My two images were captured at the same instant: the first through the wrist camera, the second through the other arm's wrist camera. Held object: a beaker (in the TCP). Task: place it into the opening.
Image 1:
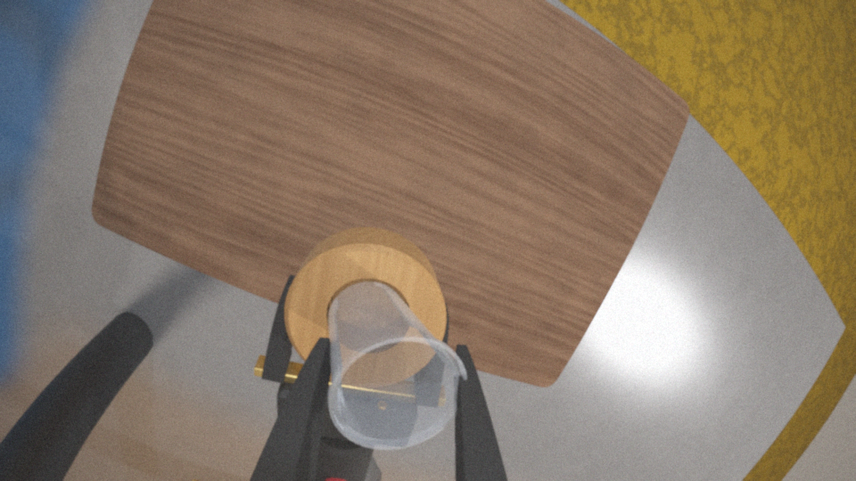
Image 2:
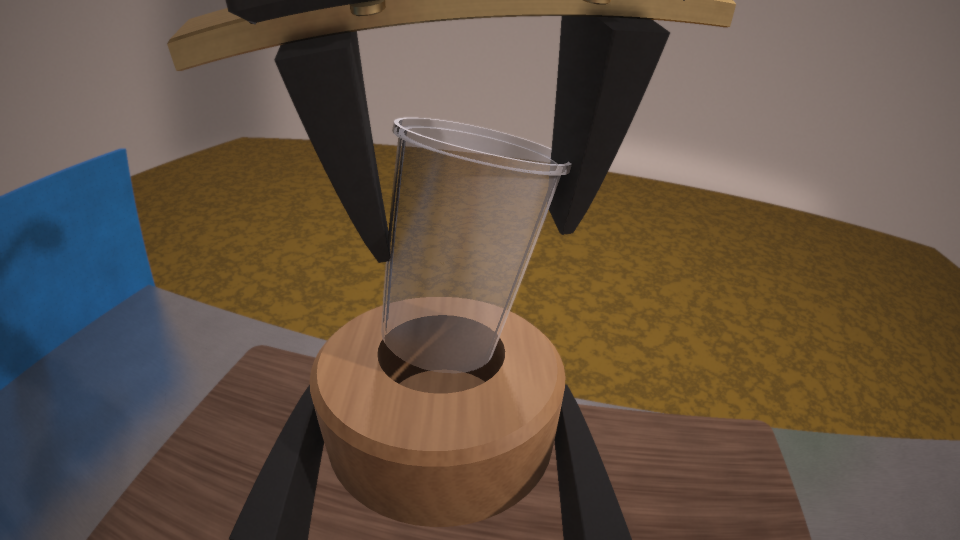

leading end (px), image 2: [438, 336]
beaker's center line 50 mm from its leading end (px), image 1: [398, 394]
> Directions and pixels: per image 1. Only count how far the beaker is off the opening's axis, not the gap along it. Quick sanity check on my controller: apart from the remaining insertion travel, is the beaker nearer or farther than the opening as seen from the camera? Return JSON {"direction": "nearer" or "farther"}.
{"direction": "nearer"}
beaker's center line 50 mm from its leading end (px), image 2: [481, 147]
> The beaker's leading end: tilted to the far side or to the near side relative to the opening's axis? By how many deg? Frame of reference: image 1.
far side, 1°
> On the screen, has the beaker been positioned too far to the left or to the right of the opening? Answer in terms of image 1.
It has been positioned too far to the left.
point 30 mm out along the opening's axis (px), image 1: [366, 358]
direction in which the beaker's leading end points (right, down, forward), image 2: [-0.23, 0.89, 0.40]
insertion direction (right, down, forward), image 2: [-0.03, 0.89, 0.46]
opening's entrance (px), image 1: [368, 317]
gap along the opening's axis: 3 mm
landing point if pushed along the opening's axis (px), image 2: [438, 346]
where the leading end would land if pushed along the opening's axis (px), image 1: [367, 313]
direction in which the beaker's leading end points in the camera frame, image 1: [-0.31, -0.27, 0.91]
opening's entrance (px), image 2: [441, 350]
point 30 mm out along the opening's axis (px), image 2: [439, 245]
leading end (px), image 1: [366, 317]
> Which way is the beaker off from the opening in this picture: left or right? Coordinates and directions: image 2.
left
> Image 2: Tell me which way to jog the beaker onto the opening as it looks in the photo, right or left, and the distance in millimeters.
Right, 1 millimeter
